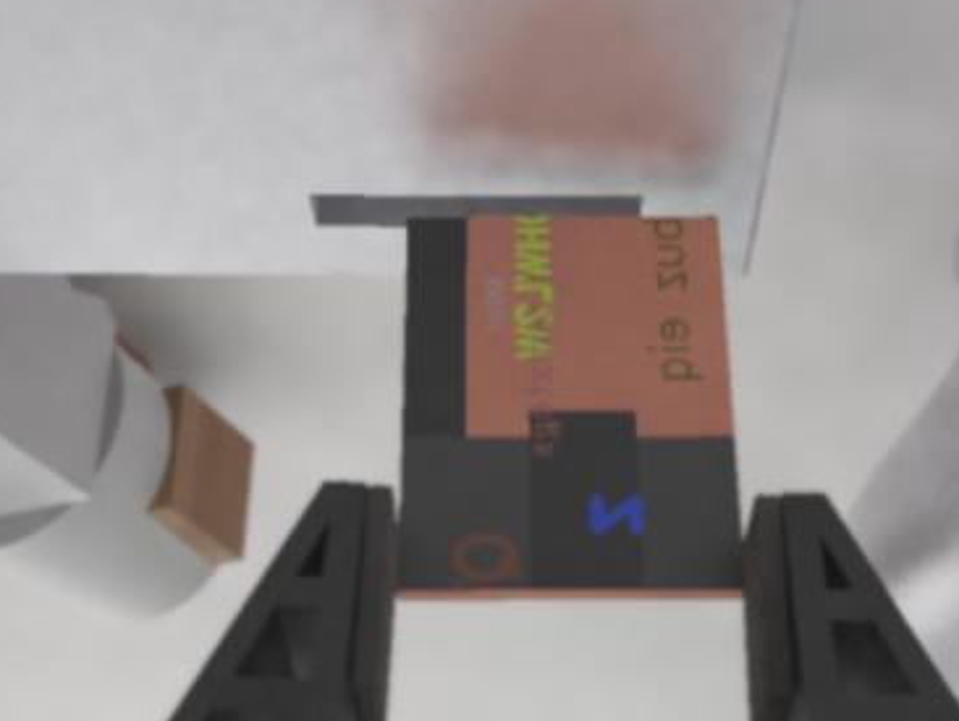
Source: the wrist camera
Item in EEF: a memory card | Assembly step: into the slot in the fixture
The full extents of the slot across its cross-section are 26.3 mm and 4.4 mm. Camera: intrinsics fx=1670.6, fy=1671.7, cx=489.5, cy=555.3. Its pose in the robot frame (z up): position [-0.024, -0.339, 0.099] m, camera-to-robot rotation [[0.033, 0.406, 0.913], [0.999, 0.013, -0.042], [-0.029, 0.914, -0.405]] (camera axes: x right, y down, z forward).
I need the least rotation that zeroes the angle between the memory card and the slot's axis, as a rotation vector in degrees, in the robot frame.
[2, 3, 0]
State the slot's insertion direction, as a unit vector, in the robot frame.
[0.00, 0.00, -1.00]
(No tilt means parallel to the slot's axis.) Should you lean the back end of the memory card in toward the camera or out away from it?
away
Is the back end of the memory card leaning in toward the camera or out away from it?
toward
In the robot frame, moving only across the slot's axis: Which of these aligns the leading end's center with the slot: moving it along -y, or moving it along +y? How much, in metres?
-y, 0.0068 m
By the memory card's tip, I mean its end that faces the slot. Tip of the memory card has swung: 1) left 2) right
1
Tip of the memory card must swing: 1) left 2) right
2
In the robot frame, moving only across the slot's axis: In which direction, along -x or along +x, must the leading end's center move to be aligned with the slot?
+x
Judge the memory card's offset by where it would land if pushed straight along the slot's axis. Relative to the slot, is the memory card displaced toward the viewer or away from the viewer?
Toward the viewer
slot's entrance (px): [476, 211]
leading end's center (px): [562, 223]
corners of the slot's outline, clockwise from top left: [308, 194], [643, 195], [640, 228], [315, 227]
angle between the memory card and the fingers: 4°
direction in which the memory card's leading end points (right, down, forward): [0.00, -0.89, 0.45]
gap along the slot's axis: 0.0025 m
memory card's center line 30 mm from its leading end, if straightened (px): [557, 578]
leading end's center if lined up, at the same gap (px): [475, 238]
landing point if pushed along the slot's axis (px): [562, 196]
